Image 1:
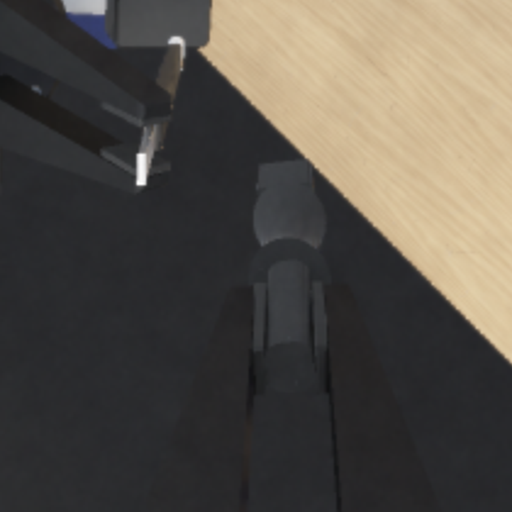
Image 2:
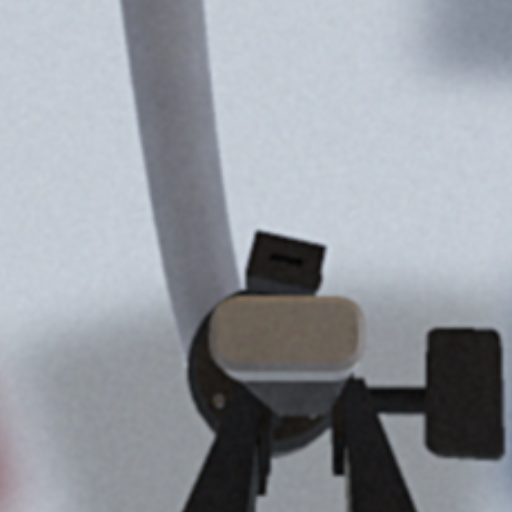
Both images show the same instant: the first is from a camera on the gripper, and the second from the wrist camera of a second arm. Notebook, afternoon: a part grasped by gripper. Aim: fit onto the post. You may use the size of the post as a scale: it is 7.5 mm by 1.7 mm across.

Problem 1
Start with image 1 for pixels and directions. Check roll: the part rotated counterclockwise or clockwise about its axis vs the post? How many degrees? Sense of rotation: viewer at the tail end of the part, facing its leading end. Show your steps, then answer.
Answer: Across its leading end, its midline runs from [264, 198] to [314, 192]
Matched to the post, that would run from [263, 193] to [314, 197]
So it's rolled about 12° counterclockwise
Final answer: 12 degrees counterclockwise
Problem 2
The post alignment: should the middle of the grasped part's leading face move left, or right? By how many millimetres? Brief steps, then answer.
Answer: Leading end at [289, 195], post at [141, 169]
Gap along the axis ≈ 1.0 mm
Pushed straight on, it lands at [289, 193]
Its miss has a component of 148.9 px right
Scale that way ≈ 4.54 px/mm
Offset = 148.9 / 4.54 = 32.8 mm
Final answer: 32.8 mm left
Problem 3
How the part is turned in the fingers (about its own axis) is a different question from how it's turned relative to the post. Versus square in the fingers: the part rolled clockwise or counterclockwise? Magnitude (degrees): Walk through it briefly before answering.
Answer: Across its leading end, its midline runs from [264, 198] to [314, 192]
Square in the fingers, that would run from [263, 196] to [315, 194]
So it's rolled about 6° counterclockwise
Final answer: 6 degrees counterclockwise
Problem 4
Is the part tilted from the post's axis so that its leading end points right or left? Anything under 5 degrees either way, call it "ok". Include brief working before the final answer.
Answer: Leading end at [289, 195]
50 mm back along its center line: [290, 344]
If it were straight, that would be at [310, 325]
The difference has a component of 18.6 px left
At about 6.16 px/mm, that's 18.6 / 6.16 = 3.0 mm
Its tail end leans asin(3.0 / 50) = 3° that way, so its leading end points right
Final answer: ok
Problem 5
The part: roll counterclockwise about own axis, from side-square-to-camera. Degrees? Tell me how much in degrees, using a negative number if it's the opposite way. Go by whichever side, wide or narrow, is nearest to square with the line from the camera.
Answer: 7
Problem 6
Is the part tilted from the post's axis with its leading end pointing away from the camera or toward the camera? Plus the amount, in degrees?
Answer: 4 degrees toward
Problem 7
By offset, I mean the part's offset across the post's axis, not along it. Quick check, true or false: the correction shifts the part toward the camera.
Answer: True
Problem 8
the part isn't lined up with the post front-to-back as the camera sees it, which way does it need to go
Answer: forward, toward the camera
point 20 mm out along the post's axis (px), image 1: [129, 209]
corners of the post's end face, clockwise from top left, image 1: [137, 153], [145, 154], [144, 185], [136, 185]
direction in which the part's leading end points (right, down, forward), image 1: [-0.01, -0.34, 0.94]
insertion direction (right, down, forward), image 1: [-0.07, -0.28, 0.96]
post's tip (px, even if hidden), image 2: [303, 408]
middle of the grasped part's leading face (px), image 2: [286, 259]
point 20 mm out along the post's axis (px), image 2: [304, 412]
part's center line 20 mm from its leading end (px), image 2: [283, 283]
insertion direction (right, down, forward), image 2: [0.00, -0.32, -0.95]
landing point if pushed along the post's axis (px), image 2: [286, 258]
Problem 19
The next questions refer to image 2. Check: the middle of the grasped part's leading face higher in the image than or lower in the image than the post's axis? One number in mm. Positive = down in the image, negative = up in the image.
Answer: -32.8
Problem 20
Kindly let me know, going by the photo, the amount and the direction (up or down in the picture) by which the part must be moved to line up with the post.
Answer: Down, 32.8 mm
